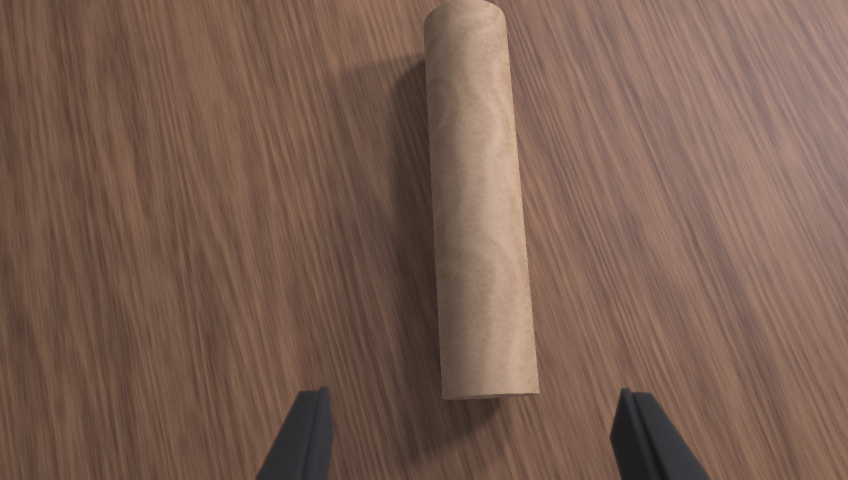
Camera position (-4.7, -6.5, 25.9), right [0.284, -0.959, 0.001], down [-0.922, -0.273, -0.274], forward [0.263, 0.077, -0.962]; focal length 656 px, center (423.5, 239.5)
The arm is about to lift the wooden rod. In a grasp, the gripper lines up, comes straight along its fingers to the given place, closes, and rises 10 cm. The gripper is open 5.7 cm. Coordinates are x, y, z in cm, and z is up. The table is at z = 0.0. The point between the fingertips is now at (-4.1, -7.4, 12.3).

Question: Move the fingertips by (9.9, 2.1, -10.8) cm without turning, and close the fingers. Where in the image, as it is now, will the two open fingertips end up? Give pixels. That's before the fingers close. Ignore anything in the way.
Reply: (397, 158) and (539, 159)

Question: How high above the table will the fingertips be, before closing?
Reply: 1.5 cm

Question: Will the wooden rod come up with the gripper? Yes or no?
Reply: Yes
